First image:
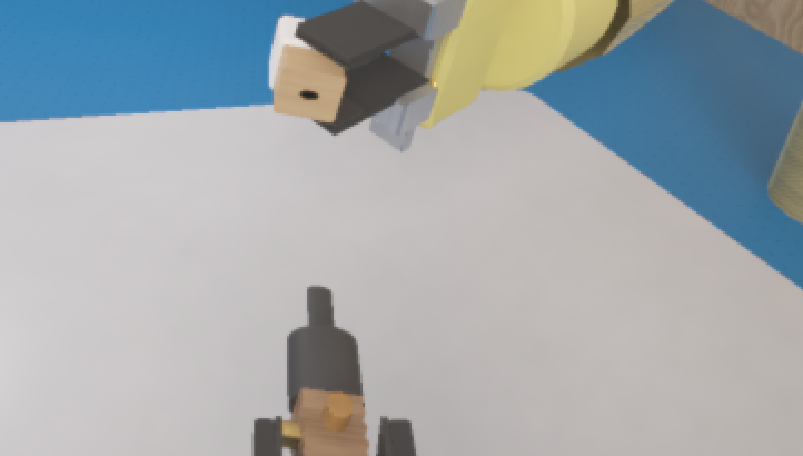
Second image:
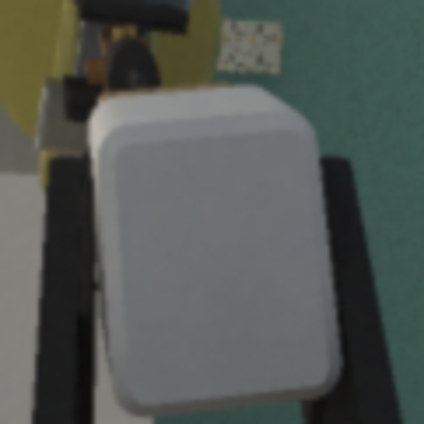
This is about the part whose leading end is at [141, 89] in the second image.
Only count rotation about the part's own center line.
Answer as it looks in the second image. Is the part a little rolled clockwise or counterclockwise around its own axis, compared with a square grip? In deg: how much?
Counterclockwise, 12 degrees
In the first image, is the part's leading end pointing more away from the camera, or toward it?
Away
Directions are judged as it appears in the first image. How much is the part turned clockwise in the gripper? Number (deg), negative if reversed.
+12
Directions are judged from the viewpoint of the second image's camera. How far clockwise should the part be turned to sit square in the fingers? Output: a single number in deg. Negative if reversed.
+12
